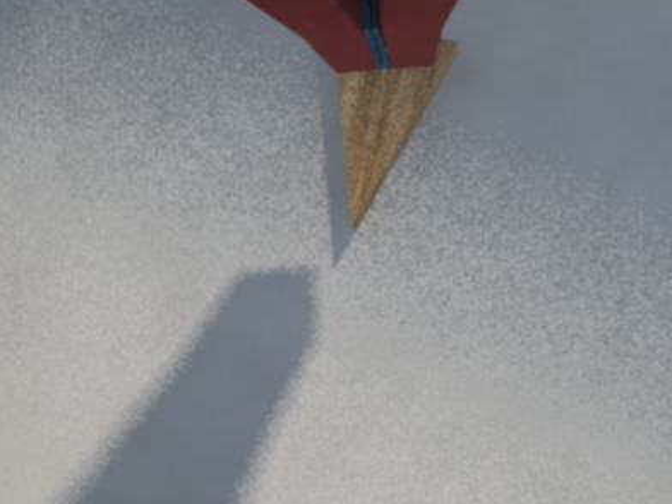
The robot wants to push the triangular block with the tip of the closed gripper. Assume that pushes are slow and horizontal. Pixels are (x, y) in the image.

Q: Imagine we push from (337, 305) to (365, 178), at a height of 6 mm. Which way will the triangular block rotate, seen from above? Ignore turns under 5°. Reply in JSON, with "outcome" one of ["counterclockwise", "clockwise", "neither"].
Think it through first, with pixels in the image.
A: In the image, it goes mostly up.
The center of mass is at (383, 98).
The push's line passes through the center of mass.
Pushing up, through the center of mass, slides it with almost no turn.
Answer: {"outcome": "neither"}
